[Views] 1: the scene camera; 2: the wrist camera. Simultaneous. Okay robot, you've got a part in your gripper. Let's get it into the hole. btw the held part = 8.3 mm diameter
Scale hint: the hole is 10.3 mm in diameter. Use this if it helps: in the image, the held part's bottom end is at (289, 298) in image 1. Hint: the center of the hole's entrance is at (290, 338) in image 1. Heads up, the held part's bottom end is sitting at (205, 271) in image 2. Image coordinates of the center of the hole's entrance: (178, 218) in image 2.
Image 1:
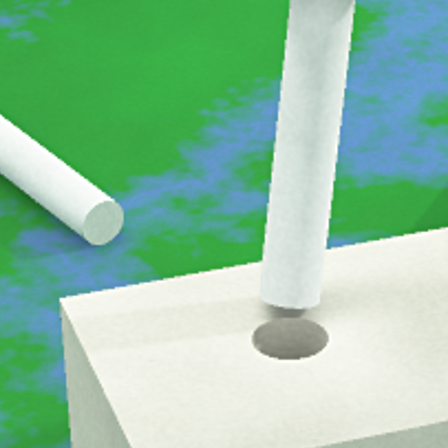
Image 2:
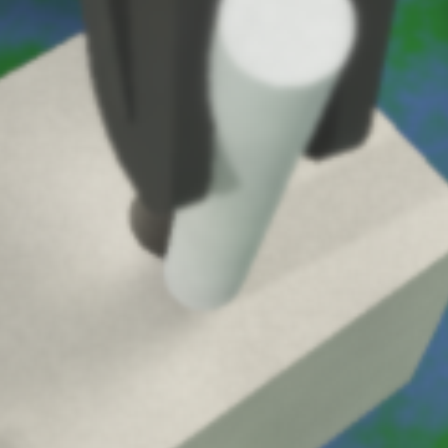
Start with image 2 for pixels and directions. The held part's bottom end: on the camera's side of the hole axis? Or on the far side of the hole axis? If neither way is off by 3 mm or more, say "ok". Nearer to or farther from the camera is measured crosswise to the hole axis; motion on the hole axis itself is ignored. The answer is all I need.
camera's side
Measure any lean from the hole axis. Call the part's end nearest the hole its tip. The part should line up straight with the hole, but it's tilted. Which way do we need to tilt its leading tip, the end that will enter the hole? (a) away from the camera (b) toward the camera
b
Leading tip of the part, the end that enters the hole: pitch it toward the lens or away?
Toward the lens
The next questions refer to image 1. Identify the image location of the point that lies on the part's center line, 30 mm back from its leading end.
(314, 78)
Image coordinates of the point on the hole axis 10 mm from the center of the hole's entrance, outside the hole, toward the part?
(289, 274)
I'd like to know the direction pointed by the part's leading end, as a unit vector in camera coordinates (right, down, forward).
[-0.10, 0.91, 0.40]
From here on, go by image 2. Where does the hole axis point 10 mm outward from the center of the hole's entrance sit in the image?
(186, 169)
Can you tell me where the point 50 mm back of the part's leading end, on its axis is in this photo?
(251, 131)
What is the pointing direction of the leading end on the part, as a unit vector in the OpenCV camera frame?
[-0.14, 0.27, 0.95]
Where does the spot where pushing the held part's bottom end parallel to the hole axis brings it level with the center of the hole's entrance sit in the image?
(203, 278)
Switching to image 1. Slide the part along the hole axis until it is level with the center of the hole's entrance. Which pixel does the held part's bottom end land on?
(289, 308)
